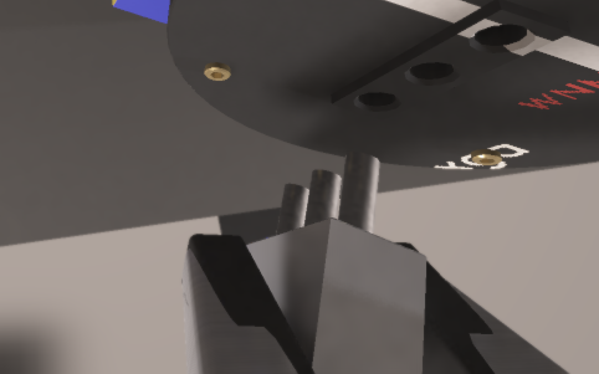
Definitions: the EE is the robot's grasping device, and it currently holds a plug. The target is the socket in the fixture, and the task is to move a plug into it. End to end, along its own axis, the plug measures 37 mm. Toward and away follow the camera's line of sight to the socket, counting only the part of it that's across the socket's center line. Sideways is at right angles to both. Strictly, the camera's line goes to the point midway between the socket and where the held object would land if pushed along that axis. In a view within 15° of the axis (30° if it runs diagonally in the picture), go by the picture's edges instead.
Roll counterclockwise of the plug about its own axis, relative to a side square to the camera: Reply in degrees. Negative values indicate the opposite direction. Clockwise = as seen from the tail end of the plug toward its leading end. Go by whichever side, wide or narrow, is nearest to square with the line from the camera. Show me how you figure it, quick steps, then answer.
Across its leading end, its midline runs from (314, 170) to (338, 180)
Square to the camera, that would run from (313, 172) to (340, 178)
So it's rolled about 23° clockwise
Final answer: -23
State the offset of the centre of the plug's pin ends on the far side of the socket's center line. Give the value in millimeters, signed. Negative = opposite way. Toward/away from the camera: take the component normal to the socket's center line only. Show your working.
Leading end at (326, 175), socket at (432, 74)
Gap along the axis ≈ 10.8 mm
Pushed straight in, it lands at (322, 119)
Its miss has a component of 43.6 px farther from the camera
Scale that way ≈ 2.73 px/mm
Offset = 43.6 / 2.73 = 16.0 mm
Final answer: 16.0
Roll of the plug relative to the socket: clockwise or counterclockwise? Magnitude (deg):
Counterclockwise, 9 deg
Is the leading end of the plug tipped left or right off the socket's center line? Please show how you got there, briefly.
Leading end at (326, 175)
20 mm back along its center line: (310, 292)
If it were straight, that would be at (335, 298)
The difference has a component of 24.7 px left
At about 6.99 px/mm, that's 24.7 / 6.99 = 3.5 mm
Its tail end leans asin(3.5 / 20) = 10° that way, so its leading end points right
Final answer: Right
